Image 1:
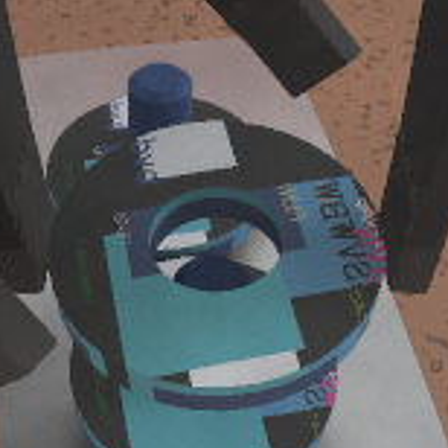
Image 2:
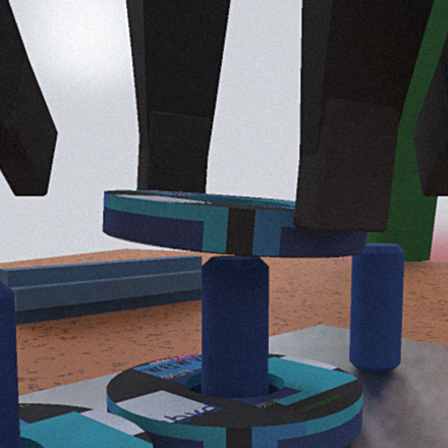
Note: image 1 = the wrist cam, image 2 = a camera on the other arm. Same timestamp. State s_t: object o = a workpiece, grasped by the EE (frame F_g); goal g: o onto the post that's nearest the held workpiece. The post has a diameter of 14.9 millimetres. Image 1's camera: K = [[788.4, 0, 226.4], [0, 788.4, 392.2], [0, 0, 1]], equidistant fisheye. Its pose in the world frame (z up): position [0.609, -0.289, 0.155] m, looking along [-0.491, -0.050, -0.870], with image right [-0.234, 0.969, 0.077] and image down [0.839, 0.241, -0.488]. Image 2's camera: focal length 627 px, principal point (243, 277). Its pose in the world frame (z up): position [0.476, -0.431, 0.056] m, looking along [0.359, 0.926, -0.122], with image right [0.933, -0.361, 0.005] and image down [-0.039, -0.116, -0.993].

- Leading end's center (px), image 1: (216, 266)
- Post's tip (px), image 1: (213, 280)
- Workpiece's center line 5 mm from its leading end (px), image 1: (216, 248)
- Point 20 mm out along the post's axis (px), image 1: (221, 204)
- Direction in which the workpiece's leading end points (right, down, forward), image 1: [0.00, 0.46, 0.89]
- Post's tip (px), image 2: (235, 257)
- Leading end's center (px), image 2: (234, 238)
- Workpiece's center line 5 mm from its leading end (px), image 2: (236, 215)
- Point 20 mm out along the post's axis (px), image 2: (235, 164)
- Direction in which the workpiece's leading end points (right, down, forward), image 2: [-0.08, 0.98, 0.17]
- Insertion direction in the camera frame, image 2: [-0.01, 0.99, 0.12]
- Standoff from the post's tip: 4 mm
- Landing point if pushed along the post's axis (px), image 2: (234, 257)
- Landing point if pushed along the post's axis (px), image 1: (215, 280)
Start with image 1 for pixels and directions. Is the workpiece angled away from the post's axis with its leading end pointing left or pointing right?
Right
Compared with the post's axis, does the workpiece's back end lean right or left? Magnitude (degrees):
Left, 4°
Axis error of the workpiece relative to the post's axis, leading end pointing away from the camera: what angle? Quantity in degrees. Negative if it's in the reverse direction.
2
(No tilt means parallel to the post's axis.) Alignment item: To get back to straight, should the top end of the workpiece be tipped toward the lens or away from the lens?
The top end should be tipped 2° away from the lens.
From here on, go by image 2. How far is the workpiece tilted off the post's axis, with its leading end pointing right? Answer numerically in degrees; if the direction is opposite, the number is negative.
-4
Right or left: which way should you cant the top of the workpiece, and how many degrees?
Left, 4 degrees
